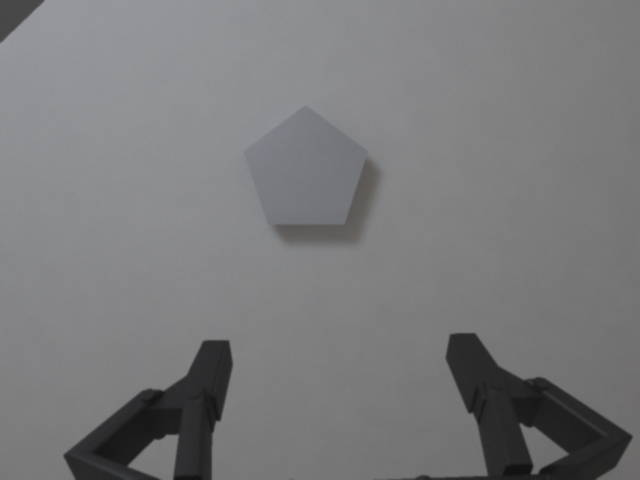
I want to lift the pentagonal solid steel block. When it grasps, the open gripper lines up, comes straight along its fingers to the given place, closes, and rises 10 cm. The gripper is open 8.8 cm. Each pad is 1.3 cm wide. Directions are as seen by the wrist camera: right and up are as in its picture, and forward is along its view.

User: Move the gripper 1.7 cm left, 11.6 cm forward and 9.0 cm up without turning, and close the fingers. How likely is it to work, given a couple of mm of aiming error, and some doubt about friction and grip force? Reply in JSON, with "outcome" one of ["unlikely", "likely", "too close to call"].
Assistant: {"outcome": "likely"}

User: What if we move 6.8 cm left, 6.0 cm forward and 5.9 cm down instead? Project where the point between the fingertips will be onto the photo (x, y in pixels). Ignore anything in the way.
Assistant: [213, 425]

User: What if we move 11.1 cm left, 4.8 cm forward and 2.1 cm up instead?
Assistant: [126, 283]

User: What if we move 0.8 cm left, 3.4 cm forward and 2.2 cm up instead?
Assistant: [319, 285]

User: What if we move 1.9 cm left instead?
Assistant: [294, 349]

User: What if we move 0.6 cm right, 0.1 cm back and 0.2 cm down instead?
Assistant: [354, 354]

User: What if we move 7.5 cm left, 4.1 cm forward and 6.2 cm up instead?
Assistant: [188, 205]
